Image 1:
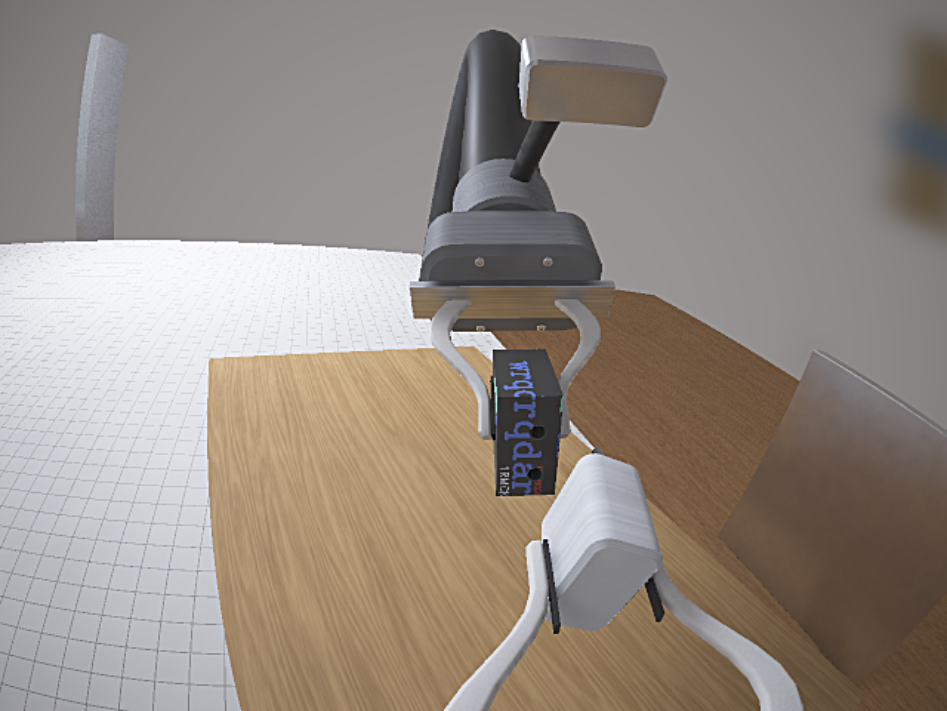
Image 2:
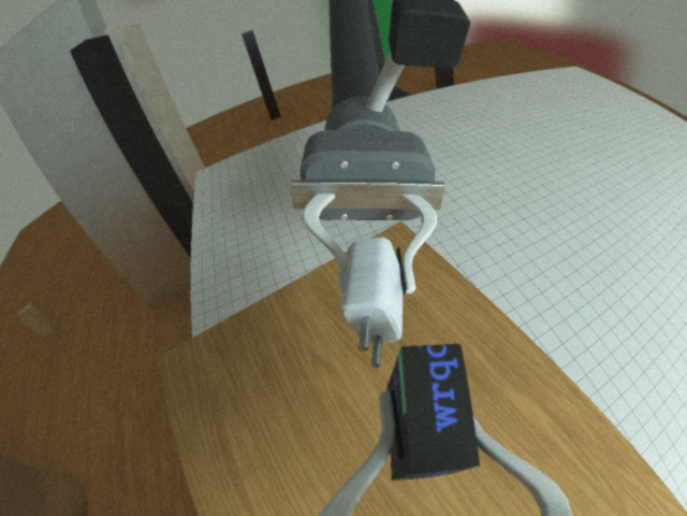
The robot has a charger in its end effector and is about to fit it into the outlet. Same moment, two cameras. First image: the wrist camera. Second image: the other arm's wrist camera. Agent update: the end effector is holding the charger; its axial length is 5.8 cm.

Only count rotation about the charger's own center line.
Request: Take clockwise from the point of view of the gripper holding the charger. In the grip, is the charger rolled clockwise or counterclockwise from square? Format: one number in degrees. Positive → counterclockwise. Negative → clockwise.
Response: -20.6

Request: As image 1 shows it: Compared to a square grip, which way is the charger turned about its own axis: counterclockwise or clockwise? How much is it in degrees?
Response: Clockwise, 20.6 degrees
